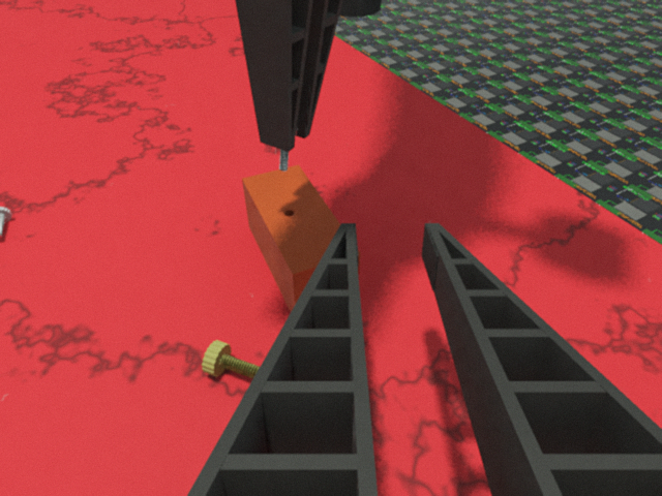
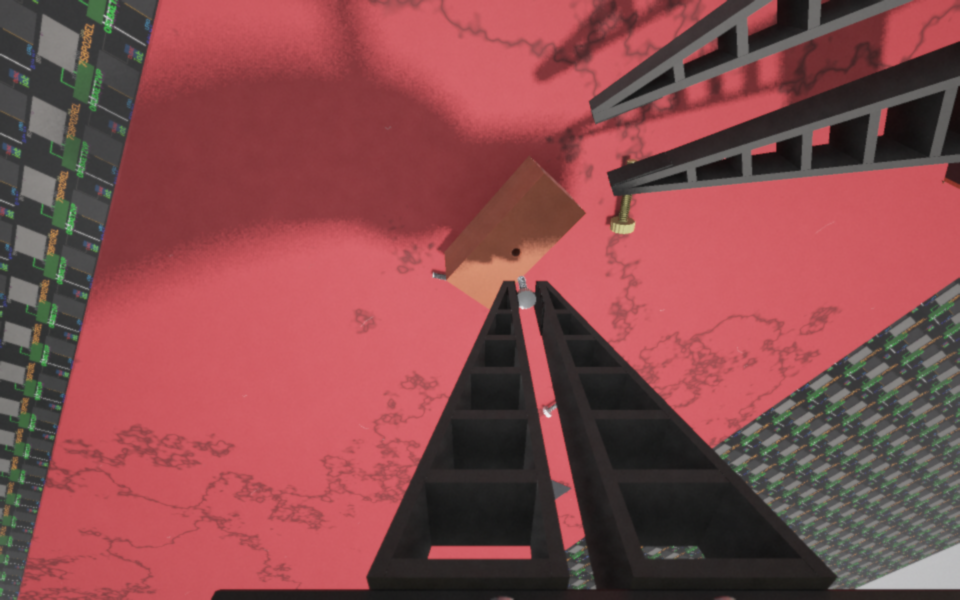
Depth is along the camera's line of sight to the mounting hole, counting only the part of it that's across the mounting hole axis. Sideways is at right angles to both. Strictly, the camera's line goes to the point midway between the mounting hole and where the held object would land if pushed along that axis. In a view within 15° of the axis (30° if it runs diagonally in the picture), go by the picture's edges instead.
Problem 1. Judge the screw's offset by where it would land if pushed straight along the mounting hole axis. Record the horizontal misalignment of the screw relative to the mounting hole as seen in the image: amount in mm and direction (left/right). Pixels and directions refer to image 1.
1 mm left
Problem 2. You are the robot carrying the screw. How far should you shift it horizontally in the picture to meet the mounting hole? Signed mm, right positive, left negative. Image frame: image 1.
+1 mm
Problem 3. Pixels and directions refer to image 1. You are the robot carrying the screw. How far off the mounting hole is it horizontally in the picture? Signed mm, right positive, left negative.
-1 mm
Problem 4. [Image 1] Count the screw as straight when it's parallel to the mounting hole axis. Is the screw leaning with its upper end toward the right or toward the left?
Its upper end is leaning toward the right.
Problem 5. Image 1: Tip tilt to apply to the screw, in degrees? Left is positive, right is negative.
-7°
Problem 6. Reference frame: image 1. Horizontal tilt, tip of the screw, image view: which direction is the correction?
Right
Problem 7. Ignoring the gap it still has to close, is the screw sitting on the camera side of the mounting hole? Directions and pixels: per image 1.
No
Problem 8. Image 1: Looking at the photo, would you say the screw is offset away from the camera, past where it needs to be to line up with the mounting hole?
Yes
